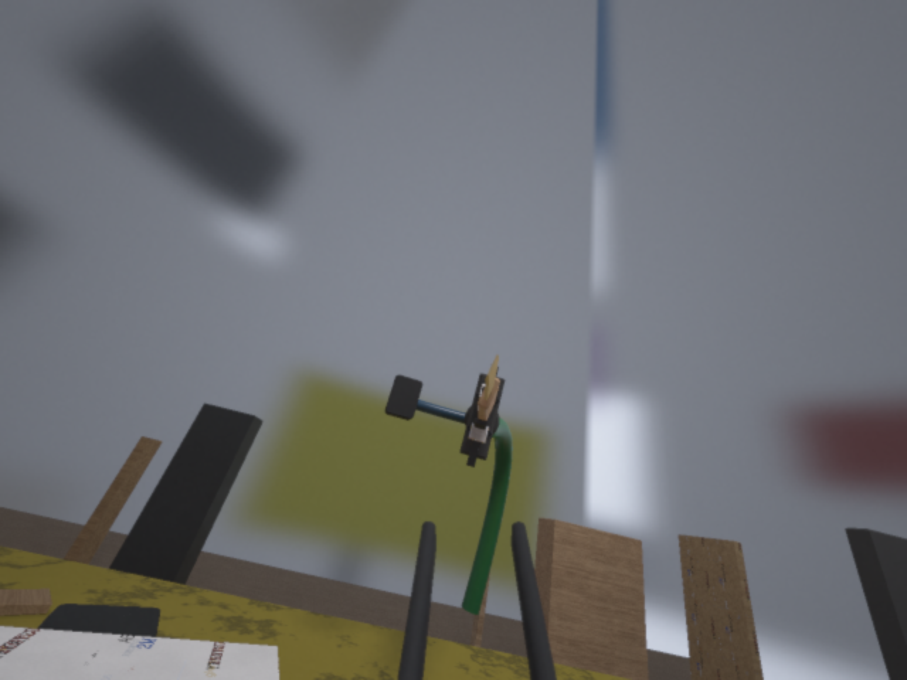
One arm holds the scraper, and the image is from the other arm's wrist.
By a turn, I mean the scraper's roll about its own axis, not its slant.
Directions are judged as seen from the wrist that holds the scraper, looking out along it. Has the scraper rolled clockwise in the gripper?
no
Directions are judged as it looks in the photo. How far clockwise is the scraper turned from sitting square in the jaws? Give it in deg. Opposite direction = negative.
11
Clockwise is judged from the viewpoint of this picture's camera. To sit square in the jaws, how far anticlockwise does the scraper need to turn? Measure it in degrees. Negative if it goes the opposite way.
11
